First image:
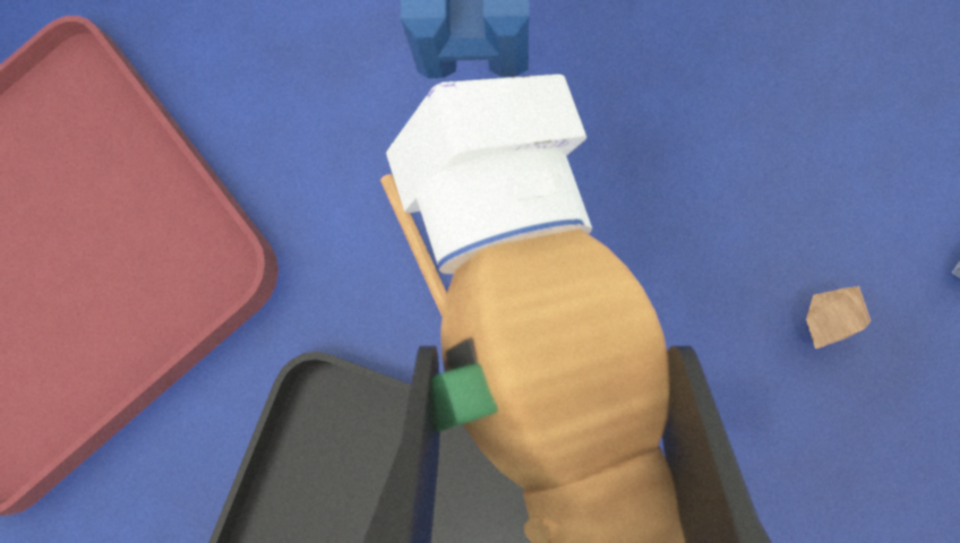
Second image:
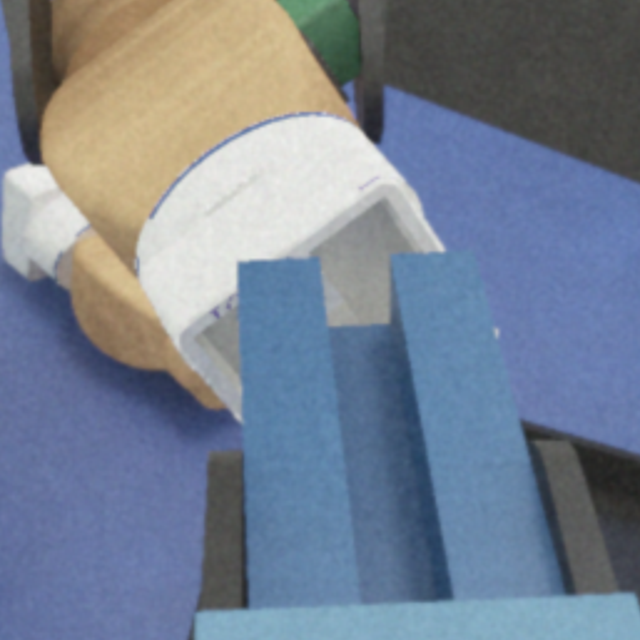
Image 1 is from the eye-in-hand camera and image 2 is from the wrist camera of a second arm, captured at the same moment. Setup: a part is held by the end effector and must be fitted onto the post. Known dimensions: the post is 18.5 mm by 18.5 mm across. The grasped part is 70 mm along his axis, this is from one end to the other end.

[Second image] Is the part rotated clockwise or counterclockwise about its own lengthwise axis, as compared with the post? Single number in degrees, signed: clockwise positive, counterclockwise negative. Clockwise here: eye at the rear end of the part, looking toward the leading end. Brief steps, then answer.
Across its leading end, its midline runs from [236, 418] to [451, 260]
Matched to the post, that would run from [217, 368] to [464, 311]
So it's rolled about 30° clockwise
So: +30
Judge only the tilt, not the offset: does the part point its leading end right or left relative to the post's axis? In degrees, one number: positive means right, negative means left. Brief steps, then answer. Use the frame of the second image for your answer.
Leading end at [343, 339]
50 mm back along its center line: [172, 99]
If it were straight, that would be at [310, 89]
The difference has a component of 137.5 px left
At about 9.03 px/mm, that's 137.5 / 9.03 = 15.2 mm
Its rear end leans asin(15.2 / 50) = 18° that way, so its leading end points right
So: +18
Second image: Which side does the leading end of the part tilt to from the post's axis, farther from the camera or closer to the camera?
farther
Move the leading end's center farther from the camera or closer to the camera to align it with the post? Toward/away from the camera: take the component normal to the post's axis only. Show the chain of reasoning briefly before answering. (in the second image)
The second image: leading end at [343, 339], post at [352, 339]
The first image: leading end at [472, 115], post at [468, 58]
Let g be the gap along the axis, d the offset away from the second image's camera, and s the offset to the right in the second image
s ≈ -0.8 mm
In the second image it looks 0.1 mm out along the axis: 0.56 g - 0.83 d = 0.1
In the first image it looks 8.7 mm out along the axis: 0.91 g + 0.42 d - 0.02 s = 8.7
Solving: g = 7.3 mm, d = 4.8 mm
So: closer
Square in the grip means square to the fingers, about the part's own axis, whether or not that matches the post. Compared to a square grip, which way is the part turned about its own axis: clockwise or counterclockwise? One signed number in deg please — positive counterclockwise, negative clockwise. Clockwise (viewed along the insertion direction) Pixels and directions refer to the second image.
-28
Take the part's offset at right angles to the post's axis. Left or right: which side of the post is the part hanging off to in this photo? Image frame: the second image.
left
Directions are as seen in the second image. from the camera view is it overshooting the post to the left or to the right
to the left
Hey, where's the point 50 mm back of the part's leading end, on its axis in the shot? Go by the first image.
[575, 419]
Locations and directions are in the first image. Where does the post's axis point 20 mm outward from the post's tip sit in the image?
[468, 183]
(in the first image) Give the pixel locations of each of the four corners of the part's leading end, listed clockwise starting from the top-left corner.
[435, 82], [567, 72], [501, 140], [383, 154]
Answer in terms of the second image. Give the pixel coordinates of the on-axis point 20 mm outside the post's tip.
[335, 217]
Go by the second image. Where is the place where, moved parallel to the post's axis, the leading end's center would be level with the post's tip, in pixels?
[350, 389]
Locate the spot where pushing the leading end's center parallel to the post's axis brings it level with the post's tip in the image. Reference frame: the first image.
[472, 71]
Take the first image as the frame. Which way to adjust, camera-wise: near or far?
Near.
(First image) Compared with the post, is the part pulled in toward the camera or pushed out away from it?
Pushed out
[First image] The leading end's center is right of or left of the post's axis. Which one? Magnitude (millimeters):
right, 0.6 mm
